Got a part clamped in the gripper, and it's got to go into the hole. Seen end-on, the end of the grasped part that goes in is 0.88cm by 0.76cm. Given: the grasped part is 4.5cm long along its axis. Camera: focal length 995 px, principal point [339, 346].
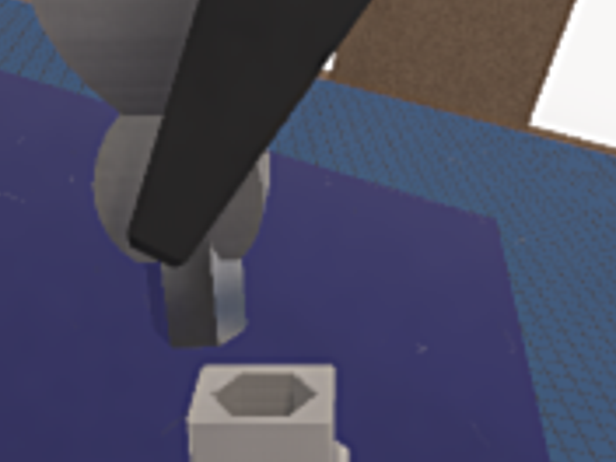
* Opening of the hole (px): [264, 393]
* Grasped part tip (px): [199, 330]
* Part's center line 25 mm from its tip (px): [174, 59]
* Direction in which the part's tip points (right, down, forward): [0.02, 0.90, 0.44]
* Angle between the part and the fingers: 30°
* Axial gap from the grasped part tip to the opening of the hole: 6.6 mm
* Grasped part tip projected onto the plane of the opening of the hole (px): [204, 392]
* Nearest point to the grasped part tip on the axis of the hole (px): [261, 330]

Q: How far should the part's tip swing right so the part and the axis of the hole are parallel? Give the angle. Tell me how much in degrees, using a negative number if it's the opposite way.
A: -1

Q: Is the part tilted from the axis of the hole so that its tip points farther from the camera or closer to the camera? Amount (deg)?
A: Farther, 1°
